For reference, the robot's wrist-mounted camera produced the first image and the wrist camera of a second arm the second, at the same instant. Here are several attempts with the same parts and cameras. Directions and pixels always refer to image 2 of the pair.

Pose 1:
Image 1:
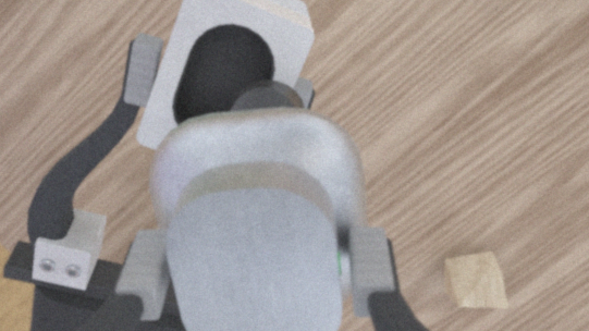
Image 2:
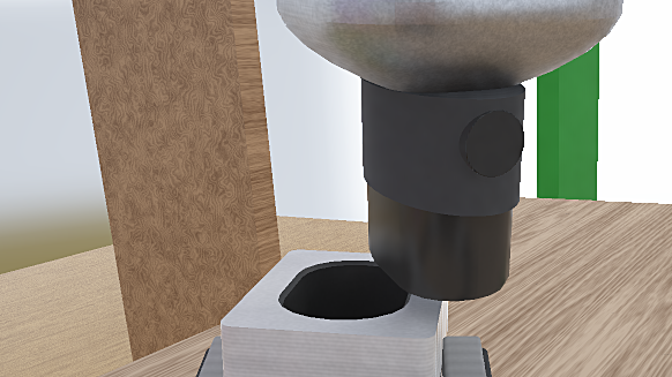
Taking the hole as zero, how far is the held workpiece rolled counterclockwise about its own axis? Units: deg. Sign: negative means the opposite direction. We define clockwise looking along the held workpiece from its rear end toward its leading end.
29
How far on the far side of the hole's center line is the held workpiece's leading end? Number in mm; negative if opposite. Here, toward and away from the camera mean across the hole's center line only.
-6.5
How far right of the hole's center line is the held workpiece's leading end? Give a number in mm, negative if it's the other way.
14.7
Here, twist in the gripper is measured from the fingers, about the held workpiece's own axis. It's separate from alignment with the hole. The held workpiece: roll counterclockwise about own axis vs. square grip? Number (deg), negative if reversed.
5
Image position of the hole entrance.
[350, 286]
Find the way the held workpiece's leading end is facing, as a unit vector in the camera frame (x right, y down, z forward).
[0.01, 0.92, 0.40]

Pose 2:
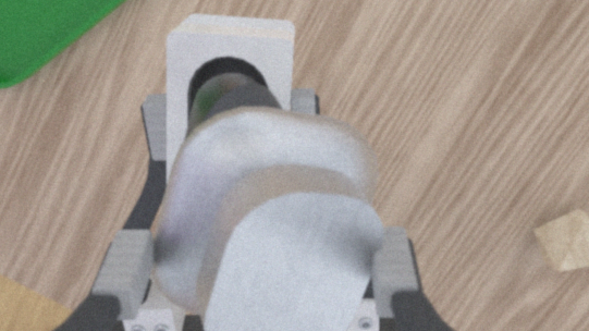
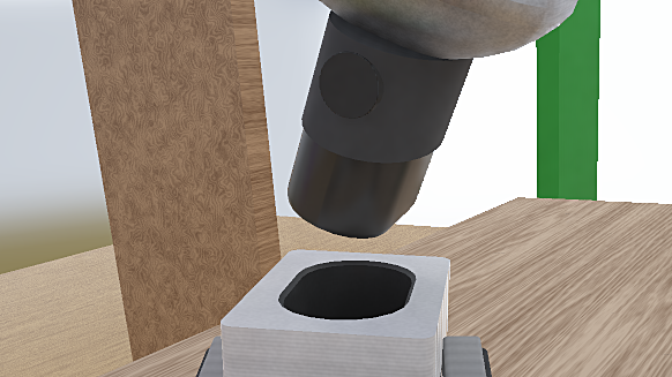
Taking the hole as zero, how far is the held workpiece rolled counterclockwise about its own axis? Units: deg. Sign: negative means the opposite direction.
-12
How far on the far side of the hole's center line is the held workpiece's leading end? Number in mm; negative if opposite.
2.2
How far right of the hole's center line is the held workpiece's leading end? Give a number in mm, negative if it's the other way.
0.4
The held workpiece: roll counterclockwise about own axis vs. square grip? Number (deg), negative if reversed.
-19
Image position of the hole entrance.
[350, 286]
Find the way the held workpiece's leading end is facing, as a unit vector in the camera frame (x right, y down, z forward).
[-0.31, 0.80, 0.51]

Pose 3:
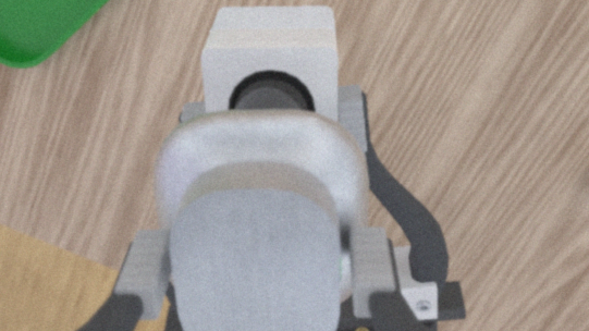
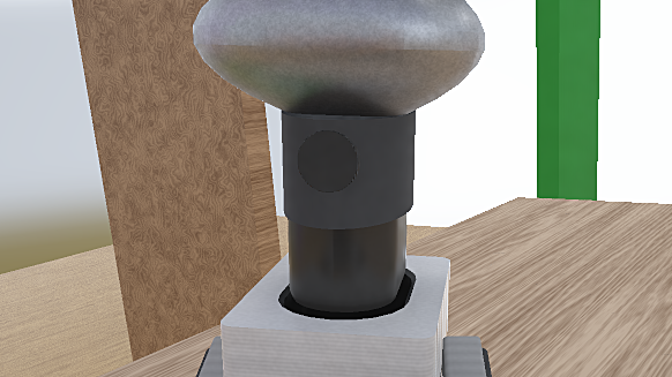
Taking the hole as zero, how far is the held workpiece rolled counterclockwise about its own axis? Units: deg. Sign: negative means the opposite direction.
0
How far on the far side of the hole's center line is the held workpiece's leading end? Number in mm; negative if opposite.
0.0
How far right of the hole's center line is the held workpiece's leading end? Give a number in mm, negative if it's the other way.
0.0
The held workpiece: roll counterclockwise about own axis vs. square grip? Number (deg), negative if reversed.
0
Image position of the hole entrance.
[350, 286]
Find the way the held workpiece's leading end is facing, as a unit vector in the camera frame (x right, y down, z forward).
[-0.02, 0.95, 0.31]

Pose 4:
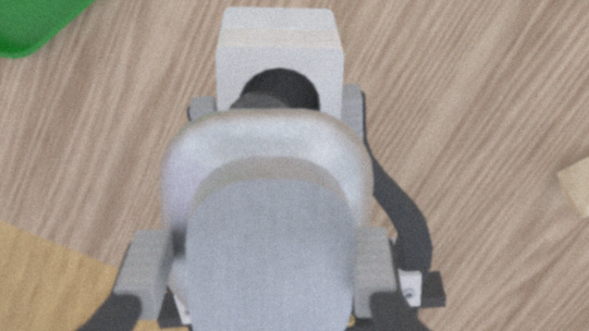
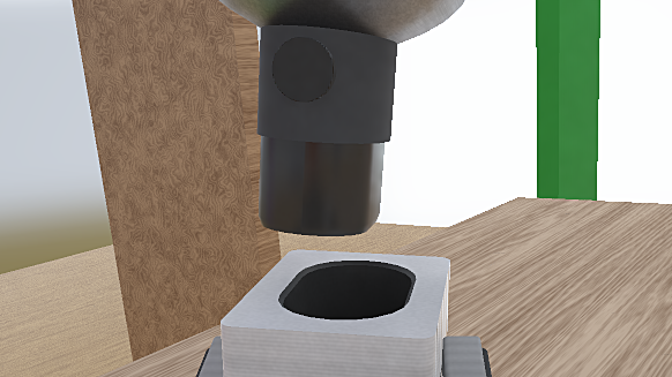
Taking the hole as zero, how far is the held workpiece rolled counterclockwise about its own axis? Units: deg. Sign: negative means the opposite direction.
0
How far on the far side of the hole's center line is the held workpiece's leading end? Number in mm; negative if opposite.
1.1
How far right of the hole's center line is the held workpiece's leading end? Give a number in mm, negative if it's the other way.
-4.9
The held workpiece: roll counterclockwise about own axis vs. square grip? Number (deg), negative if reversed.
-3
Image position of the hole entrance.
[350, 286]
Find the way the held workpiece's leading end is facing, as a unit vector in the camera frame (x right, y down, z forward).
[-0.08, 0.97, 0.24]

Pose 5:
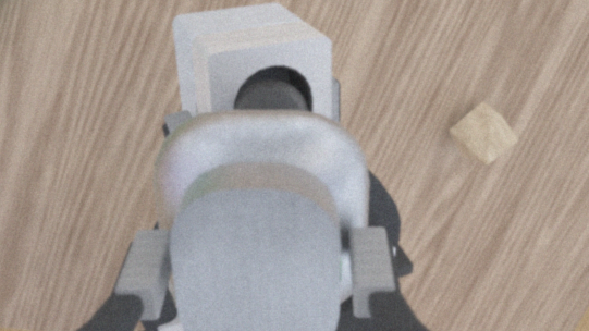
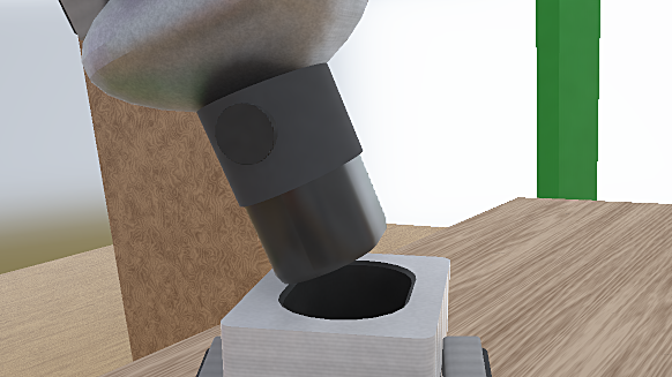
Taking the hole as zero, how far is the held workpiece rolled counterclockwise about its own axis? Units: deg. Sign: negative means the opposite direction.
-1
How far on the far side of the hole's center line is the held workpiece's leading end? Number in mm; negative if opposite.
1.7
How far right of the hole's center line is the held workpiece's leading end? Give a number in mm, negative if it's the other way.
-2.4
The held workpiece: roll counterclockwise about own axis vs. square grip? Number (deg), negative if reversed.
-1
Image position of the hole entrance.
[350, 286]
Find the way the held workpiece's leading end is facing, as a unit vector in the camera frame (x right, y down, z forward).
[0.37, 0.89, 0.25]

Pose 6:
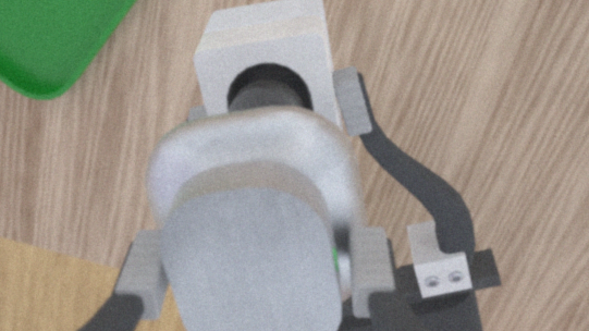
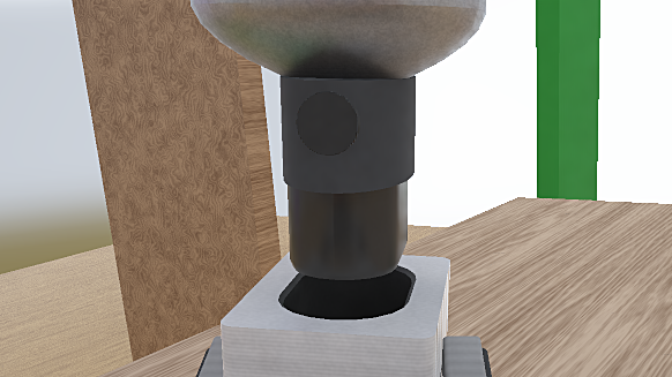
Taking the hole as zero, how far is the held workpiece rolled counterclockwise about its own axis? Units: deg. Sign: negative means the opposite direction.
0
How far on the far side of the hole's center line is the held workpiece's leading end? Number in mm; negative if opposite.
0.1
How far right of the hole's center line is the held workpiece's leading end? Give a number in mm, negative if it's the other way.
0.2
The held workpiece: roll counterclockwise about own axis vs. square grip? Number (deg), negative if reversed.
9
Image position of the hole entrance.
[350, 286]
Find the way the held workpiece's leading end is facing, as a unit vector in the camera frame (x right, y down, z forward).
[-0.02, 0.95, 0.31]
